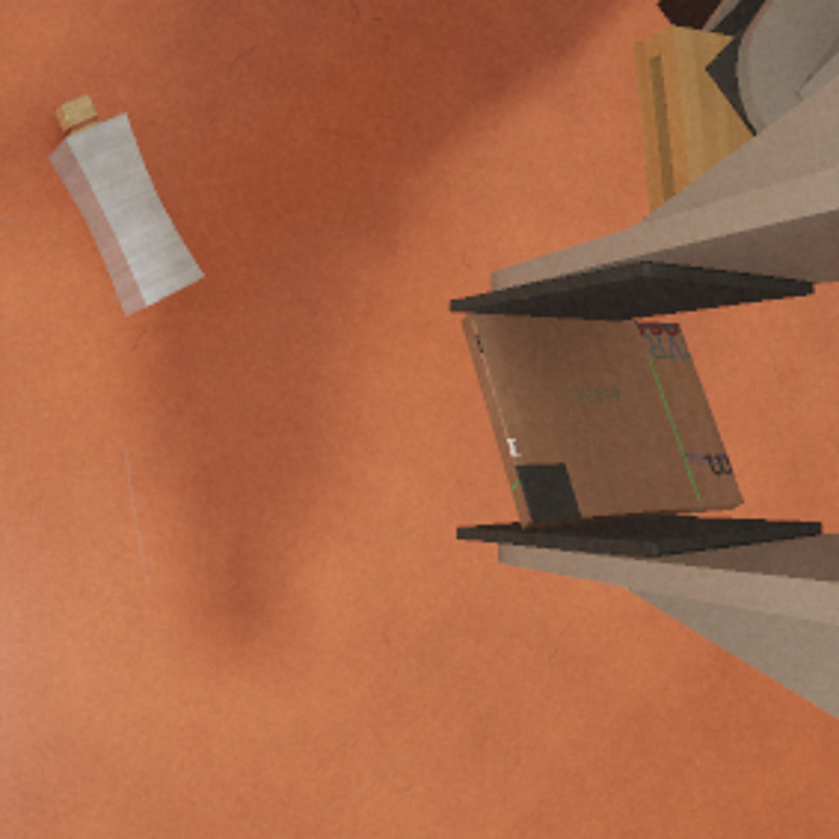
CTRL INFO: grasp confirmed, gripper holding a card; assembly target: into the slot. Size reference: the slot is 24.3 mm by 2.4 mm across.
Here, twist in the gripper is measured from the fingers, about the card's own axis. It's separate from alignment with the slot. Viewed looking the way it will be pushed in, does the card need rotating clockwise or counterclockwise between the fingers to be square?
clockwise

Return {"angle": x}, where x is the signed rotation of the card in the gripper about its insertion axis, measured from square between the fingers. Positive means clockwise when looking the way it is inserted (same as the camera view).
{"angle": -24}

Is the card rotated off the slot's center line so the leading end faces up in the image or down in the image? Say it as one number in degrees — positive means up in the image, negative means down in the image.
-4

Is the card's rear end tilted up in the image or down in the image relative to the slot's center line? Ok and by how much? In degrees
Up, 4°

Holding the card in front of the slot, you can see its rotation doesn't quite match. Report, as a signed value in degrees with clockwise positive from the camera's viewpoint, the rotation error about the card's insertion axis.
-24 degrees

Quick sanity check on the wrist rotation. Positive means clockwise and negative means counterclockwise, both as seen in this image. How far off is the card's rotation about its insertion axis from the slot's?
-24°

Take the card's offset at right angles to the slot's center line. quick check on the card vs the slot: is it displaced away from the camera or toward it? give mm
toward the camera, 8.7 mm

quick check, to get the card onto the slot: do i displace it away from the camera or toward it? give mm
away from the camera, 8.7 mm

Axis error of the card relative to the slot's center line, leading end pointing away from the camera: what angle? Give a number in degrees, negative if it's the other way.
+6

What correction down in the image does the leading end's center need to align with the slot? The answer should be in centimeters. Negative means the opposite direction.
-3.29

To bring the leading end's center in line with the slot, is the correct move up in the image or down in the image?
Up
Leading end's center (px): (706, 414)
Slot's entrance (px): (664, 148)
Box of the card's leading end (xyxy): [669, 323, 745, 509]
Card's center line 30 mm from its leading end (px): (510, 416)
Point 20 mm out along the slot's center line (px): (530, 136)
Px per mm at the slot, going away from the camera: 5.1
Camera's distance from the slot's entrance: 14.4 cm

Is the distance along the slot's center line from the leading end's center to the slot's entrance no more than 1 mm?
Yes
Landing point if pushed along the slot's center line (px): (708, 414)
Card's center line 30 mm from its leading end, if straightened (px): (493, 432)
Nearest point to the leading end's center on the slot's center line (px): (662, 147)
